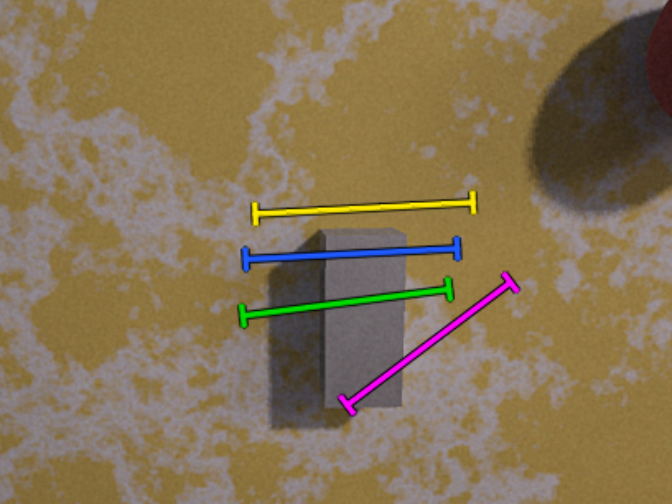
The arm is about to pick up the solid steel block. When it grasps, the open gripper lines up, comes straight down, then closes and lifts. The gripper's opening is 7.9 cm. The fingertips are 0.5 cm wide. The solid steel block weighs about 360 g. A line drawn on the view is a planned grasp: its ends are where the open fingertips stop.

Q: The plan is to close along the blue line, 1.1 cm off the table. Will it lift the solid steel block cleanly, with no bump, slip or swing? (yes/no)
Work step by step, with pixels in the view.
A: Open fingertips: [245, 259] and [457, 248]
Way in: clear.
The fingers overlap it by 1.5 cm from their tips.
Width at the pads: 2.7 cm
Once gripped, the pads press on it head-on.
Weight: about 360 g
Center of mass: [359, 315], 2.3 cm horizontally from the middle of where it's gripped
The pads can hold that.
Answer: yes
